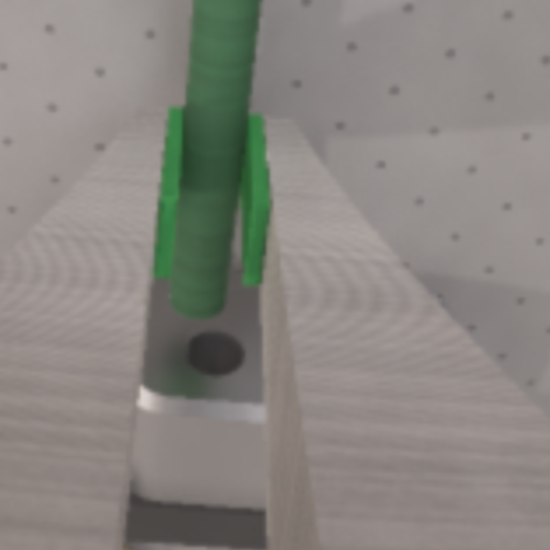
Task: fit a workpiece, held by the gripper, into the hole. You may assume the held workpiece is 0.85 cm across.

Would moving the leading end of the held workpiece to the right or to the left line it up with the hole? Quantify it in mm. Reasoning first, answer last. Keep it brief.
Tip at (197, 299), hole at (215, 353)
Gap along the axis ≈ 6.6 mm
Pushed straight in, it lands at (194, 329)
Its miss has a component of 23.8 px to the left
Scale that way ≈ 6.66 px/mm
Offset = 23.8 / 6.66 = 3.6 mm
Final answer: 3.6 mm right
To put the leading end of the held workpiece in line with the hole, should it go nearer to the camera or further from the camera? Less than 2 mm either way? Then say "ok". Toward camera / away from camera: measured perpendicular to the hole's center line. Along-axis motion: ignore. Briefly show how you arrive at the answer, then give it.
Tip at (197, 299), hole at (215, 353)
Gap along the axis ≈ 6.6 mm
Pushed straight in, it lands at (194, 329)
Its miss has a component of 21.5 px further from the camera
Scale that way ≈ 5.0 px/mm
Offset = 21.5 / 5.0 = 4.3 mm
Final answer: Nearer
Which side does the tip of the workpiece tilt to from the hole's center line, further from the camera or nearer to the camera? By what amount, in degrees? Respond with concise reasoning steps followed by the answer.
Tip at (197, 299)
30 mm back along its center line: (214, 136)
If it were straight, that would be at (214, 144)
The difference has a component of 8.0 px further from the camera
At about 4.84 px/mm, that's 8.0 / 4.84 = 1.7 mm
Its rear end leans asin(1.7 / 30) = 3° that way, so its tip points nearer to the camera
Final answer: 3° nearer
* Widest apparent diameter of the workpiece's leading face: 57 px
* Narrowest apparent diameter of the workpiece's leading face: 39 px
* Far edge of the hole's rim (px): (217, 331)
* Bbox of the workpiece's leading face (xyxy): [169, 279, 225, 319]
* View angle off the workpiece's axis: 46°
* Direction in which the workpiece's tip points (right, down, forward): [-0.03, 0.82, 0.58]
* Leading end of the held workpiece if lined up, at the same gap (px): (219, 323)
